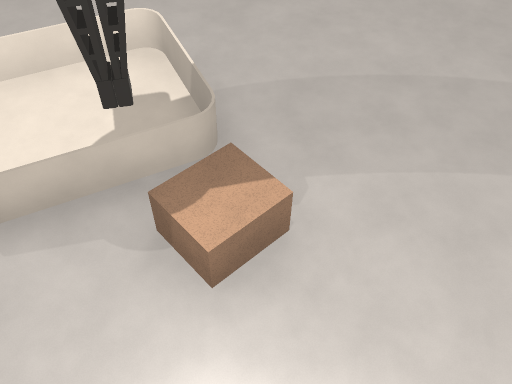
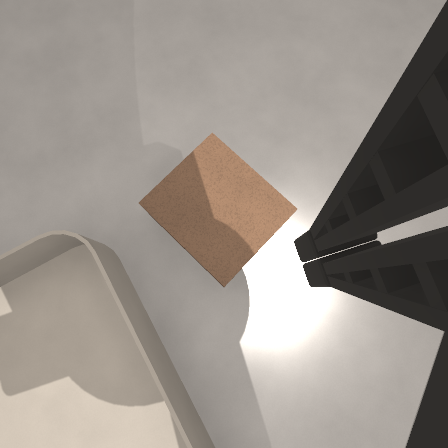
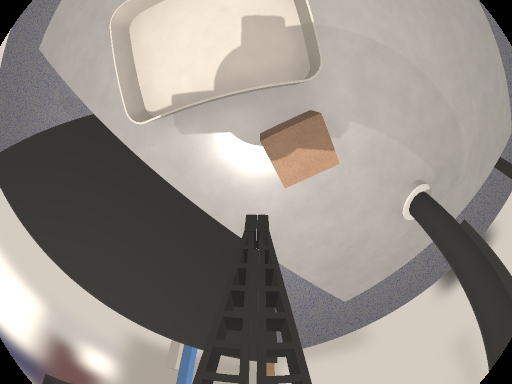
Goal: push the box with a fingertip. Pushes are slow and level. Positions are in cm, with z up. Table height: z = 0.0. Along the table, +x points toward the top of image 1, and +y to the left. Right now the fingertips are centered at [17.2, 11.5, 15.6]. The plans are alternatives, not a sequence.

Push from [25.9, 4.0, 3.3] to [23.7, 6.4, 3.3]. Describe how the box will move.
It slides, and turns counterclockwise by about 15° (seen from above).

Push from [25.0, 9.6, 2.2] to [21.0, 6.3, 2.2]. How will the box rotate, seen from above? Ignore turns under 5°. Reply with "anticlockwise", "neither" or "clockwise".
clockwise

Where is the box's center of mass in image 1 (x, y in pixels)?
[221, 212]

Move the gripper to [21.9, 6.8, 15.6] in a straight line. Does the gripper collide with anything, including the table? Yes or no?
No

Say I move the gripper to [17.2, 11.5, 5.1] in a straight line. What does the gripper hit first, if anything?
Nothing

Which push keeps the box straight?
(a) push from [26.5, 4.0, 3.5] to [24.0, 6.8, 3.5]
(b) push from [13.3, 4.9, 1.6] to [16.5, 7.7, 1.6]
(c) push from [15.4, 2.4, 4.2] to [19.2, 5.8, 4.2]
(c)

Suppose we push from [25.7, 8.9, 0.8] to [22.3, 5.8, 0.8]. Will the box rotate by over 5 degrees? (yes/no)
yes

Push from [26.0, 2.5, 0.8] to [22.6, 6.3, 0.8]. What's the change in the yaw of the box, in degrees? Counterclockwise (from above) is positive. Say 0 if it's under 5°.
14
